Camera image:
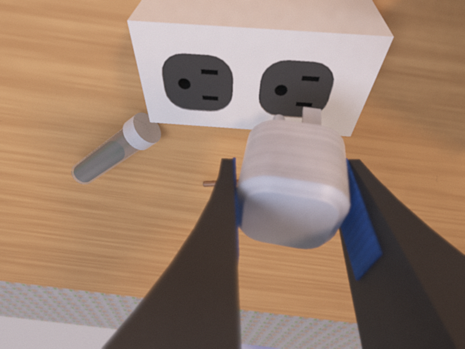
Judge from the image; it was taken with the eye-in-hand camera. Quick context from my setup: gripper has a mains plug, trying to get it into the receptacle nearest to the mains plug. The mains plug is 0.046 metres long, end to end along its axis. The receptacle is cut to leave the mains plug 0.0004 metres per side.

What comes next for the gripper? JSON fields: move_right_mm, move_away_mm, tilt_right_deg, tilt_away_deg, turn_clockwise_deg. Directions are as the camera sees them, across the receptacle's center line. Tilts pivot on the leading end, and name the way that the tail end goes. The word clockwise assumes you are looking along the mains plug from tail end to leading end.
{"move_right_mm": 1.3, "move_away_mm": 0.5, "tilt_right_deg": 6, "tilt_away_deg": 2, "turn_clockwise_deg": 0}
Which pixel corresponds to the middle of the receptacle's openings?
[294, 91]
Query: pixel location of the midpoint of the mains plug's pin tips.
[294, 121]
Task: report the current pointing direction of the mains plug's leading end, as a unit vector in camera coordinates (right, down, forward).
[0.18, -0.74, 0.65]
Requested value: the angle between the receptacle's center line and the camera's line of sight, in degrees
34°
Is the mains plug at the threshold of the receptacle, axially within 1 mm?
no
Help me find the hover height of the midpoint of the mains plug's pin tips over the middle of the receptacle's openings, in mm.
19.9 mm
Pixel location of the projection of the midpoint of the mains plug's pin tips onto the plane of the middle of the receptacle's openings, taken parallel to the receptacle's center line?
[291, 90]
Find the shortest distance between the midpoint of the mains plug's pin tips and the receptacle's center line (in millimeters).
1.4 mm
